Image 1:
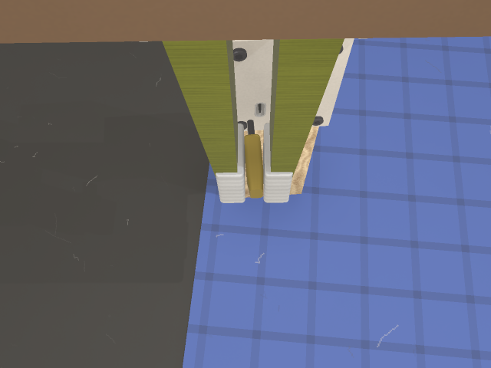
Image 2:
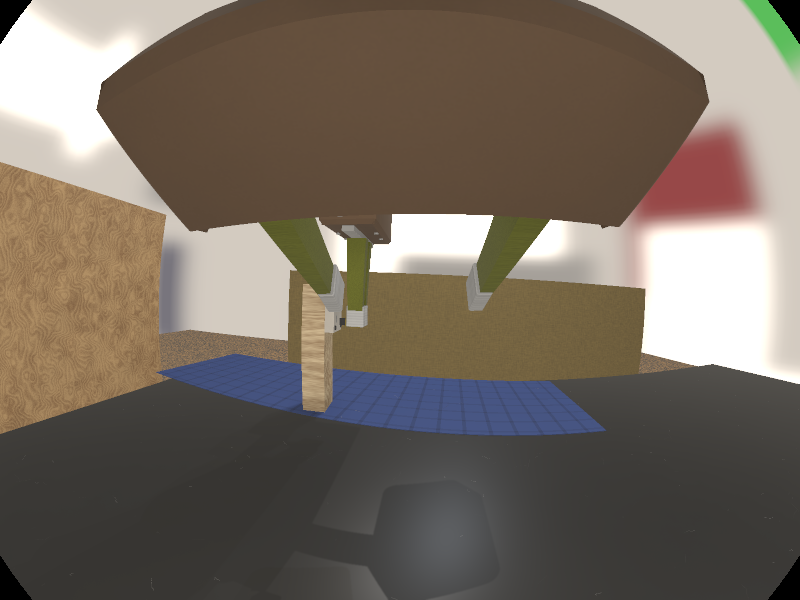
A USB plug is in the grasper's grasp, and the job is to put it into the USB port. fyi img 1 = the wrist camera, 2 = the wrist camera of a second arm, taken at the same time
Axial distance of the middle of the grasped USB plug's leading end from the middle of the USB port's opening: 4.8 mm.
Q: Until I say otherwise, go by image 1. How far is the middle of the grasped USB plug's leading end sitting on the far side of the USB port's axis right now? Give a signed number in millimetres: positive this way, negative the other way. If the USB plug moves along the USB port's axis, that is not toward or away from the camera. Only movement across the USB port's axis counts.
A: +2.1
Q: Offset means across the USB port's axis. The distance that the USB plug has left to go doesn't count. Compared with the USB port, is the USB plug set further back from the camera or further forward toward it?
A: Further back
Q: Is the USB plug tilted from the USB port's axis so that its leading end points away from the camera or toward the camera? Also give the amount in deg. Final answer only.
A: toward, 1°
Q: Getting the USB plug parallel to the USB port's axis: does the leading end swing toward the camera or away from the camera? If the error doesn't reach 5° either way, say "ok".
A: ok
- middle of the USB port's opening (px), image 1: (260, 109)
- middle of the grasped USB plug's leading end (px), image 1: (250, 124)
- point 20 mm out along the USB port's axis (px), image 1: (265, 156)
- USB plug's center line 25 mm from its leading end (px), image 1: (255, 185)
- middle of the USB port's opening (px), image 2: (336, 318)
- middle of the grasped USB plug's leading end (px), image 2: (339, 321)
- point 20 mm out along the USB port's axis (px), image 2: (353, 319)
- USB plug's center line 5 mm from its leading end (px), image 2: (343, 321)
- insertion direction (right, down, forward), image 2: [-1.00, -0.04, 0.01]
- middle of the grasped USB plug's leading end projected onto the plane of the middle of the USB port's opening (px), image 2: (335, 321)
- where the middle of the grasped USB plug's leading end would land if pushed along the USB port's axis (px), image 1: (249, 113)
